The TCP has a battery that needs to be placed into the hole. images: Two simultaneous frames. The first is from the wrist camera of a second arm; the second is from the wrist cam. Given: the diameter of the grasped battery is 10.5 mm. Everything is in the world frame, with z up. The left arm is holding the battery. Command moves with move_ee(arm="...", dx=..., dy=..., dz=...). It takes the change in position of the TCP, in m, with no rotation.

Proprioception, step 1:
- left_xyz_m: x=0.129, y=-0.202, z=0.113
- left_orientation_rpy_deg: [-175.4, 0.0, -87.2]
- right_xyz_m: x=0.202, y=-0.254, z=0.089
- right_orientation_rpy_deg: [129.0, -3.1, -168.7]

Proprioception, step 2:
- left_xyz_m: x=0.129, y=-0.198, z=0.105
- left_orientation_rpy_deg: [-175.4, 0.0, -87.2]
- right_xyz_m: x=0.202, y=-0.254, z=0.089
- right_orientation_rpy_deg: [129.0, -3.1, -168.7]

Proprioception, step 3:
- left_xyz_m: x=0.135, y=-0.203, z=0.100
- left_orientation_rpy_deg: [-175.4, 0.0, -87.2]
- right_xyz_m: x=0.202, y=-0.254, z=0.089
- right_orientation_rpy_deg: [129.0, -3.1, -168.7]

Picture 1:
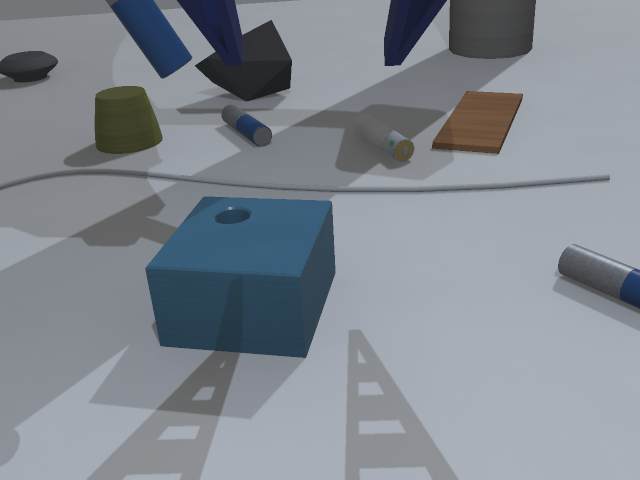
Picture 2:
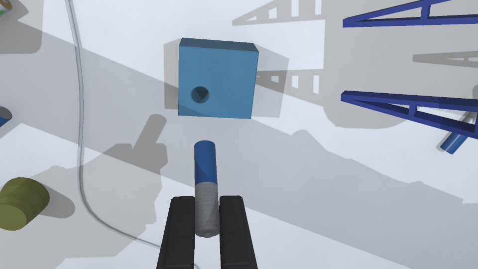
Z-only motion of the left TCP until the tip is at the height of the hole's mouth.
move_ee(arm="left", dx=0.000, dy=0.000, dz=-0.046)
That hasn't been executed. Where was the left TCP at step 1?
x=0.129, y=-0.202, z=0.113
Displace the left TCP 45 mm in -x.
move_ee(arm="left", dx=-0.045, dy=0.000, dz=0.000)
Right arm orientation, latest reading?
[129.0, -3.1, -168.7]
